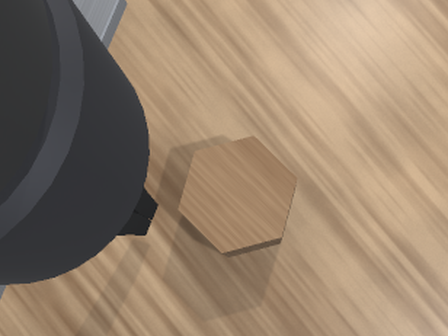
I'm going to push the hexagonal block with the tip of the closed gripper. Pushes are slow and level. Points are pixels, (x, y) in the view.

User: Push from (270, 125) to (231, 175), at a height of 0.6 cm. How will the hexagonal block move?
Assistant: It slides, and turns counterclockwise by about 25° (seen from above).
